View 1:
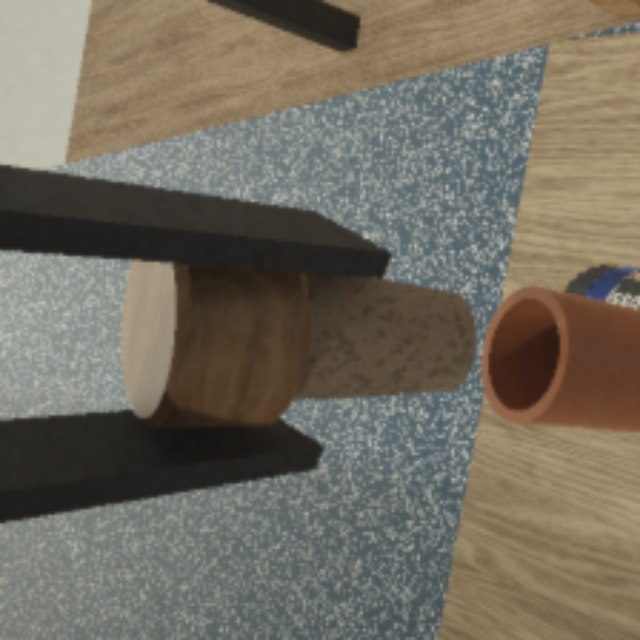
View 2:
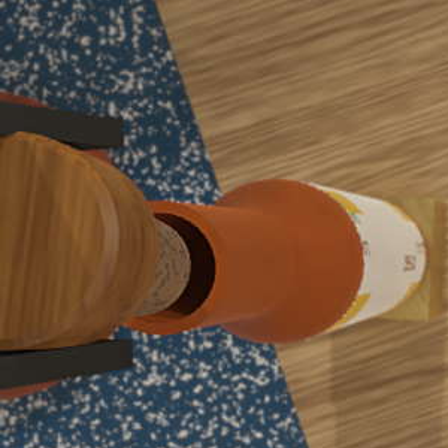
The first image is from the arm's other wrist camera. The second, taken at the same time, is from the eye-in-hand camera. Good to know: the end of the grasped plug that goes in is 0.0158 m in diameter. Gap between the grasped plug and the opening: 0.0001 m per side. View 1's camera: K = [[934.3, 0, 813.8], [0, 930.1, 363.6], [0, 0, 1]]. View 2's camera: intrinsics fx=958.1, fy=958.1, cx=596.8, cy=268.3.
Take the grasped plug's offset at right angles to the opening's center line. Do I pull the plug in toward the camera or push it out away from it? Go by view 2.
Push it out away from the camera, 1.7 mm.
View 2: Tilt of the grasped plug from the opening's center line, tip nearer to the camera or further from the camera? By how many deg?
2.4° further
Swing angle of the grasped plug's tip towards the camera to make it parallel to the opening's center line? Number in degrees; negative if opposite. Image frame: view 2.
2.4
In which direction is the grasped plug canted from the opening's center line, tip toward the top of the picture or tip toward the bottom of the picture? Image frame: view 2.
Down
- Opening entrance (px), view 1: (523, 354)
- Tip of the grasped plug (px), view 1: (450, 341)
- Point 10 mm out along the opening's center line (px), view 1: (459, 344)
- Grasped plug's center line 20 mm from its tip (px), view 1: (288, 332)
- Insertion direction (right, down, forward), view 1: [0.59, 0.12, 0.80]
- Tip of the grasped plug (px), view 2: (140, 266)
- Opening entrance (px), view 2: (159, 268)
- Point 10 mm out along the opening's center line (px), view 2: (128, 269)
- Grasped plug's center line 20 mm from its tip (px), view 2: (67, 252)
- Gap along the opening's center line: 10.2 mm
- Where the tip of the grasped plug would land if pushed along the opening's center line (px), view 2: (171, 265)
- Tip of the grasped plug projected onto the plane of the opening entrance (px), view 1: (515, 351)
